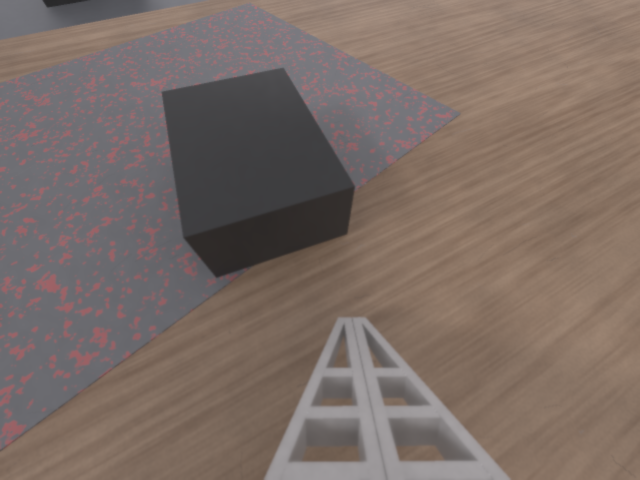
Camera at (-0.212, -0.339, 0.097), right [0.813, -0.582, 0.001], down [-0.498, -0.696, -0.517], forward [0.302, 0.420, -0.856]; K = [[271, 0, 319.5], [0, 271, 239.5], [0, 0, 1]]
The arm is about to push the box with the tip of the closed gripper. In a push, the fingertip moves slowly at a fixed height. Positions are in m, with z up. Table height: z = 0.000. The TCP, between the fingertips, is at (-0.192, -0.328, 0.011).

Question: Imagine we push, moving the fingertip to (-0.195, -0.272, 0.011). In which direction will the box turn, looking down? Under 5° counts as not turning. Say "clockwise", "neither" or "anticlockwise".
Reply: clockwise

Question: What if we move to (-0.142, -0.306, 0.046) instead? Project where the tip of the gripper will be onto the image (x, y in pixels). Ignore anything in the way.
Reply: (449, 128)
